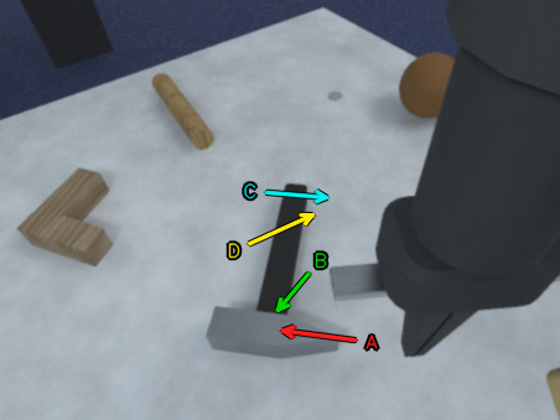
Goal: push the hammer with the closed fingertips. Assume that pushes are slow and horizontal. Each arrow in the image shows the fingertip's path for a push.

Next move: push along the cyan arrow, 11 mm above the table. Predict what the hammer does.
It slides, and turns clockwise by about 20° (seen from above).
